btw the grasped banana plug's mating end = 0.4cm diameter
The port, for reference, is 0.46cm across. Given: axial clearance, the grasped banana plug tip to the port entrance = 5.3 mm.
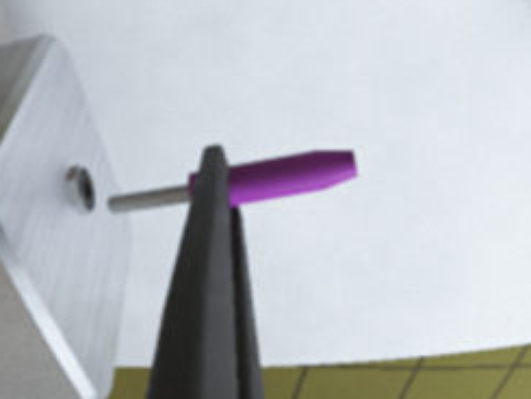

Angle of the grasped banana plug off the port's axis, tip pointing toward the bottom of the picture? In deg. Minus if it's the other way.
-1

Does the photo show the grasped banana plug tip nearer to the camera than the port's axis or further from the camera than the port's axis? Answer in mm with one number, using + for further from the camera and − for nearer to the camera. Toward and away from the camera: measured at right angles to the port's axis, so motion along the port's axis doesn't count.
-3.3

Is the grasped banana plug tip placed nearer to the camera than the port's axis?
yes

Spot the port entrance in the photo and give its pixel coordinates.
x=87, y=189

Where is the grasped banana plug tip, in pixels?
x=109, y=205

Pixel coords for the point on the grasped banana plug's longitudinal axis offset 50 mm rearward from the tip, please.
x=351, y=164

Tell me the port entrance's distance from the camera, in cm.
14.5 cm

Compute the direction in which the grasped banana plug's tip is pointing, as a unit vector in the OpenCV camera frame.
[-0.97, 0.19, 0.15]

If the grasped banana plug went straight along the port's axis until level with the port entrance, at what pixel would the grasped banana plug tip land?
x=86, y=209
